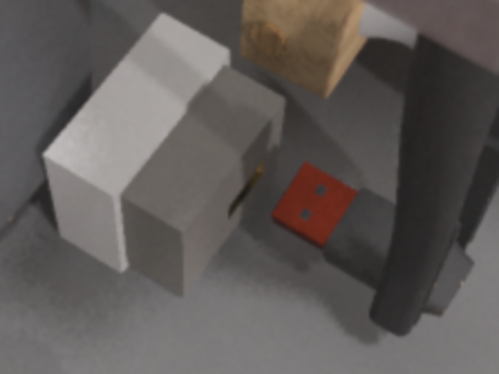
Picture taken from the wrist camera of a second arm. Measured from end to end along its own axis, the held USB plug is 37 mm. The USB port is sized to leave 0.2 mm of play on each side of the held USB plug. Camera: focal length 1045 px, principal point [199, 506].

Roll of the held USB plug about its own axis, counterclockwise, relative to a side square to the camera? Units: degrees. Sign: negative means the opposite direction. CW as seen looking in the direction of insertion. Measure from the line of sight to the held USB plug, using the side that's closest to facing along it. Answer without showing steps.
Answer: -15

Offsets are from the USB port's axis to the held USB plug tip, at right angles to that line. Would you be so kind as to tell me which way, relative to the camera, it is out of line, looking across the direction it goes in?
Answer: Toward the camera

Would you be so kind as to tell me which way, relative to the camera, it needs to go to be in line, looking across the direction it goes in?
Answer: Away from the camera

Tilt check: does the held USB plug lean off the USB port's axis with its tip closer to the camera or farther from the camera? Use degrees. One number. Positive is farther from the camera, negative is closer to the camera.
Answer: 0

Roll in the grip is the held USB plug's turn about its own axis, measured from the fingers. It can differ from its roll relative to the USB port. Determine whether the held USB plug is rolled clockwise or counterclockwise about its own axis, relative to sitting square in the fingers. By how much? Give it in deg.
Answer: Counterclockwise, 16°

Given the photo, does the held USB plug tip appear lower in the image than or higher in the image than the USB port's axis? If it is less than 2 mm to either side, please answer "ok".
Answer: Higher

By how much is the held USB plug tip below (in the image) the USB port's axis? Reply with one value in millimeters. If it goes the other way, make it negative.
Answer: -3.7

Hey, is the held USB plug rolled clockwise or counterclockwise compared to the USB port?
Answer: Counterclockwise

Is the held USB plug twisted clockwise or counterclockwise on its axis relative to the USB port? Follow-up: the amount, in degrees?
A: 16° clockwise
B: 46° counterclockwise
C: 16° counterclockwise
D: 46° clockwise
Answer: C

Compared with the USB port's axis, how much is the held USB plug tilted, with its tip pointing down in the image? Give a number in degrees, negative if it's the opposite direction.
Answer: 0

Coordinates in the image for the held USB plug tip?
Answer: [288, 191]

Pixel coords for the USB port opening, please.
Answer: [245, 190]

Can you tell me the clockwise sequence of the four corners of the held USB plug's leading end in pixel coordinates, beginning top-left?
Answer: [304, 160], [306, 169], [272, 222], [270, 214]

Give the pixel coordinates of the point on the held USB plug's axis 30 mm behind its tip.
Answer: [425, 271]

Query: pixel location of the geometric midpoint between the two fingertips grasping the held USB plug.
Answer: [419, 279]

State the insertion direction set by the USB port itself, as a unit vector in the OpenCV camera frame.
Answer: [-0.83, -0.53, 0.15]

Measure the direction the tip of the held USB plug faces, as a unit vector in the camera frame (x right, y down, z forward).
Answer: [-0.83, -0.54, 0.16]

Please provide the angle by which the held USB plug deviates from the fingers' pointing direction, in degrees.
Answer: 90°

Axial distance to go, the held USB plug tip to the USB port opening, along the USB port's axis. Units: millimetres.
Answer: 8.1 mm

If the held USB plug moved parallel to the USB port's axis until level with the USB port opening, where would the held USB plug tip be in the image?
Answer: [252, 170]

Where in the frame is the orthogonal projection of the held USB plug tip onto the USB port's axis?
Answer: [281, 211]

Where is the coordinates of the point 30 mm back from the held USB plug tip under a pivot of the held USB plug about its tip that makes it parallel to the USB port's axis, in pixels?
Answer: [425, 271]
